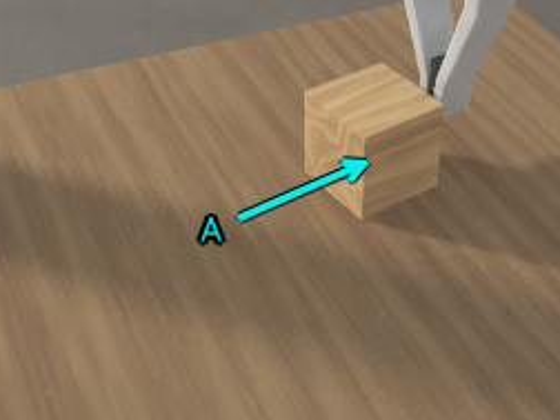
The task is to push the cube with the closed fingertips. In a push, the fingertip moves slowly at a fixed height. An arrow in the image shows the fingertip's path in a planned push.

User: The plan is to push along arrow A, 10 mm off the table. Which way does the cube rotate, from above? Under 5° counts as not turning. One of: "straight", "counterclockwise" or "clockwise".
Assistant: straight
